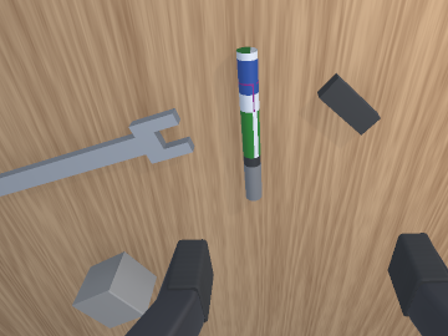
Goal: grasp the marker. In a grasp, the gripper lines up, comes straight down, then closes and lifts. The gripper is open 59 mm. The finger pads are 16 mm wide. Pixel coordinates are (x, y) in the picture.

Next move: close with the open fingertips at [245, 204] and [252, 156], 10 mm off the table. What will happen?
A finger hits the marker on the way in.
